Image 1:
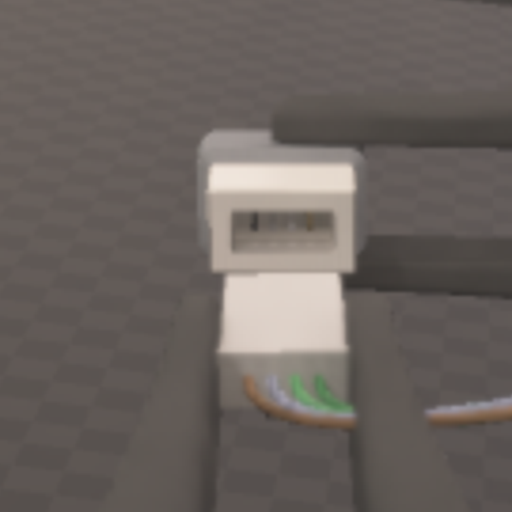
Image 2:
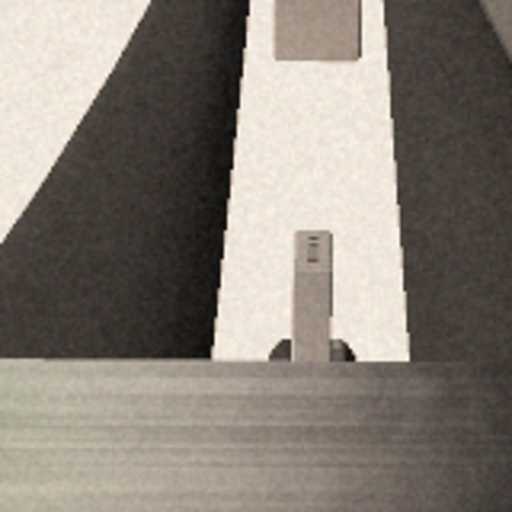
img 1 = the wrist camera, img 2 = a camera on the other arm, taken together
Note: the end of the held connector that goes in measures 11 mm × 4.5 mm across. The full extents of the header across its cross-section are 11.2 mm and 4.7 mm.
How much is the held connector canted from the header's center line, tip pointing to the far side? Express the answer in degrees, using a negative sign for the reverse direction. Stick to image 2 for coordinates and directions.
0
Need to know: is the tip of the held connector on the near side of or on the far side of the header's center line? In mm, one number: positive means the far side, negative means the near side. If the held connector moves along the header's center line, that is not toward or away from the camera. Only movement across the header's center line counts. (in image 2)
0.0
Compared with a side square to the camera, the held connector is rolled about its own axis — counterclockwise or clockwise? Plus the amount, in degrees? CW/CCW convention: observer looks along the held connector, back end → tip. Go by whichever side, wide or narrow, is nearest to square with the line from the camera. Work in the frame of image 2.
0°
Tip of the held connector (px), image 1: (282, 295)
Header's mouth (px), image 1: (282, 232)
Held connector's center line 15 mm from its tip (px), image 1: (283, 341)
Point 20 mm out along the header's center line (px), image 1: (282, 282)
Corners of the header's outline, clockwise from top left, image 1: (229, 210), (334, 210), (334, 253), (230, 253)
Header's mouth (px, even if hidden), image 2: (316, 39)
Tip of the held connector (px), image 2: (312, 248)
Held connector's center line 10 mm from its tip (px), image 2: (311, 329)
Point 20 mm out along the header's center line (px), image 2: (313, 209)
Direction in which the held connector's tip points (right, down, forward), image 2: [0.03, -0.96, -0.28]
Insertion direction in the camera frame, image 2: [0.03, -0.96, -0.28]
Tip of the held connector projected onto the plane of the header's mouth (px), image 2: (316, 39)
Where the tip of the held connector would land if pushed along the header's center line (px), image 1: (282, 232)
